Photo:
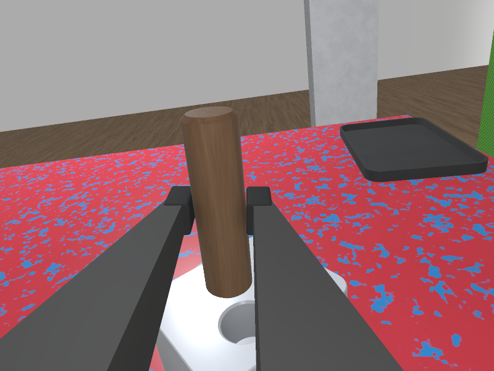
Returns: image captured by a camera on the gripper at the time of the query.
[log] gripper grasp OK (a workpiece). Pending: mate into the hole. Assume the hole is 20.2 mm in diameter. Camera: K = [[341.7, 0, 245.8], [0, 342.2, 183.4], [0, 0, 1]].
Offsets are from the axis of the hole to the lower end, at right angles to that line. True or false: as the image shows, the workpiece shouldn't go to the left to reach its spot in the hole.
True
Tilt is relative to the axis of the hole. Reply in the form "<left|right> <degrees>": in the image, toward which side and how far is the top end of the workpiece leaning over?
right 3
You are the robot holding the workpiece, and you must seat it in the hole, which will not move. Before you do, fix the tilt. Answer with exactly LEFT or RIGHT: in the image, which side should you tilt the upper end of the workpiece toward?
LEFT
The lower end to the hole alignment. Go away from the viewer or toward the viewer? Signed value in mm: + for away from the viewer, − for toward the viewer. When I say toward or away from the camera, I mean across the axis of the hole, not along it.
-5
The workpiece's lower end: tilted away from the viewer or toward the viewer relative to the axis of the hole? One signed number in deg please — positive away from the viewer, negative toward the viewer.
1
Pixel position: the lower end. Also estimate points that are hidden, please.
(229, 284)
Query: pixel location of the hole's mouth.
(245, 320)
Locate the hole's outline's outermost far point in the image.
(242, 302)
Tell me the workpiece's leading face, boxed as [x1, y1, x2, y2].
[210, 272, 248, 298]
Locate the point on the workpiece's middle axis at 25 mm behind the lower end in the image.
(222, 228)
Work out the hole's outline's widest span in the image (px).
52 px
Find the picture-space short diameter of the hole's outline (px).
40 px
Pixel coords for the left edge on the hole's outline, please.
(220, 326)
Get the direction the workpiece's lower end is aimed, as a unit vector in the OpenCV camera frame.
[0.07, 0.91, 0.41]
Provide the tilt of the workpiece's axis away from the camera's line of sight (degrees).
50°
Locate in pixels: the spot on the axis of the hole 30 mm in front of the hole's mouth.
(234, 257)
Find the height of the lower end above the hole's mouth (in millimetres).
15 mm
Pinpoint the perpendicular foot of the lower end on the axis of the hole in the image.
(240, 291)
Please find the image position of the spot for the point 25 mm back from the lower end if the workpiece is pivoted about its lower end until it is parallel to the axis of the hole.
(218, 228)
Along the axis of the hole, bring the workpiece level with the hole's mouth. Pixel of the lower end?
(235, 313)
